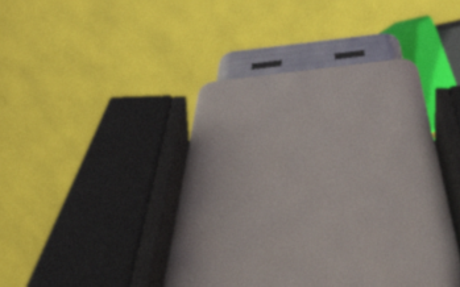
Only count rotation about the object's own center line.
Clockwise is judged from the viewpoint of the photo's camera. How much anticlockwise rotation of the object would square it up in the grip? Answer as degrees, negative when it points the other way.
-6

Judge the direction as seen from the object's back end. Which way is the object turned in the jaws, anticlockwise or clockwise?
Anticlockwise

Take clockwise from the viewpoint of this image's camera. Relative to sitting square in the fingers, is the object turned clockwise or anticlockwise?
Anticlockwise

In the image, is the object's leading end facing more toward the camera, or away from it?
Away
